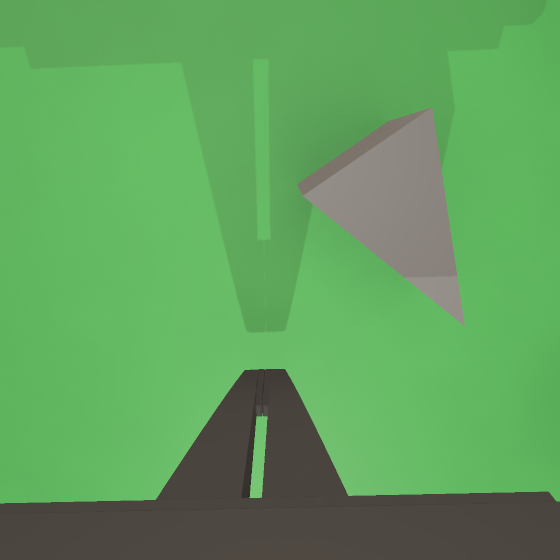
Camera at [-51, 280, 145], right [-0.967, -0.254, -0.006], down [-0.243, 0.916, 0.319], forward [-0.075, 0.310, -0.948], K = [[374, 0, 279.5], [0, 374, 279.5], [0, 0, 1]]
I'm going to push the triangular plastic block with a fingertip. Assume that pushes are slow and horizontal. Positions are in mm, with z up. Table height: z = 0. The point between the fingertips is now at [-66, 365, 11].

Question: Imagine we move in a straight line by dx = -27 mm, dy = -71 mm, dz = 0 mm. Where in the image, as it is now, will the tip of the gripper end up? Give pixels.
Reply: [386, 223]

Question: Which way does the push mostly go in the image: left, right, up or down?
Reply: up

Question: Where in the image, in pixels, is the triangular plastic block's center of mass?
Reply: [382, 206]

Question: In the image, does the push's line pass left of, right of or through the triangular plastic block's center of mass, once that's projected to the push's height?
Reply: Right of it

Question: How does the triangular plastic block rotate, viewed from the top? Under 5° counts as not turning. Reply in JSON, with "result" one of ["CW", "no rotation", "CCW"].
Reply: {"result": "CCW"}
